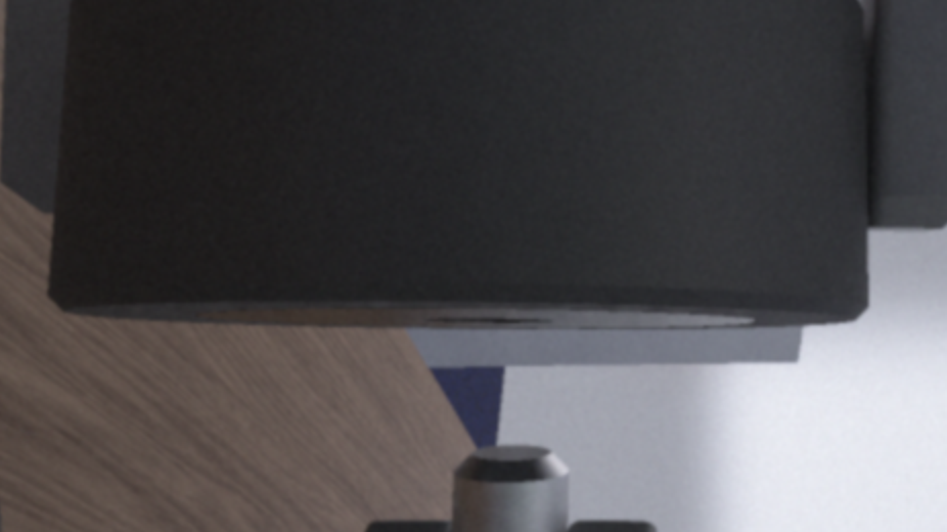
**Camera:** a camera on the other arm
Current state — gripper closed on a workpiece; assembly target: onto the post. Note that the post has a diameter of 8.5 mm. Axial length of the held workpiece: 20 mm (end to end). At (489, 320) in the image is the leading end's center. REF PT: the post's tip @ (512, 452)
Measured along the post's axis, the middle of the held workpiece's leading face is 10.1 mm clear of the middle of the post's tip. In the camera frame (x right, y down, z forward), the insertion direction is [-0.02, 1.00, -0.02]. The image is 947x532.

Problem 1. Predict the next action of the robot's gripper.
Tilt the workpiece's back end 6° toward the camera, pivoting on its leading end. Move the workpiece 1.8 mm right and 6.3 mm away from the camera. Then guide it straight on.
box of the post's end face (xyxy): [472, 444, 551, 460]
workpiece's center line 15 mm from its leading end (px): (494, 104)
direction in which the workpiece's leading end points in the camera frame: [0.00, 0.99, -0.12]
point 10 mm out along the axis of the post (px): (515, 317)
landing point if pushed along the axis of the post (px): (485, 470)
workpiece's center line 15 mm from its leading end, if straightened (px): (494, 100)
